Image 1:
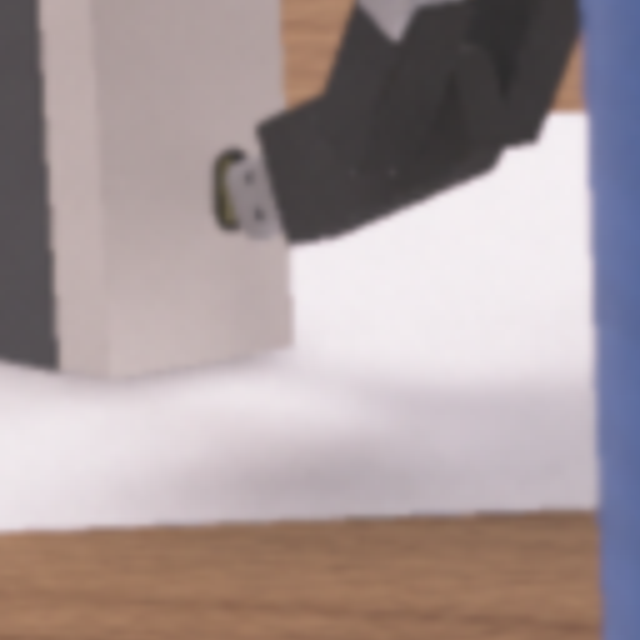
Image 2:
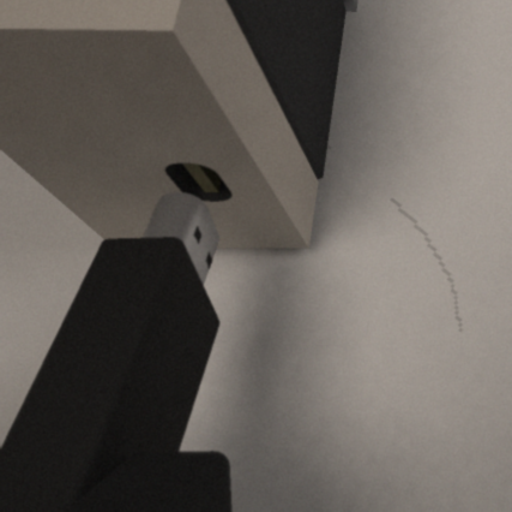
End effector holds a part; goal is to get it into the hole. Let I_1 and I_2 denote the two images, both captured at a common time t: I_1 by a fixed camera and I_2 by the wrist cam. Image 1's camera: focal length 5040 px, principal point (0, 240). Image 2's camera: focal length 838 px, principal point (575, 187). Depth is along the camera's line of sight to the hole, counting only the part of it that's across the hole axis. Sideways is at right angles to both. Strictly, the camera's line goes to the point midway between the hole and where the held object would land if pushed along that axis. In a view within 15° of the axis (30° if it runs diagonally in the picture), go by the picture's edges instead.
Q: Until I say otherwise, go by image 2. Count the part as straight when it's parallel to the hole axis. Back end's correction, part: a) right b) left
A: a

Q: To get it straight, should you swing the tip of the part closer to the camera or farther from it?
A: closer

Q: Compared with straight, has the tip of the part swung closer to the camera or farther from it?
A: farther

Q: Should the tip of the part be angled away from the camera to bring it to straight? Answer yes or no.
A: no

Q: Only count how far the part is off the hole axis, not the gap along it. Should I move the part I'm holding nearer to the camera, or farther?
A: I should move it nearer.

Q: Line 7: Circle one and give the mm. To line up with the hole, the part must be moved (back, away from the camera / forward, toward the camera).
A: Forward, toward the camera, 1.2 mm
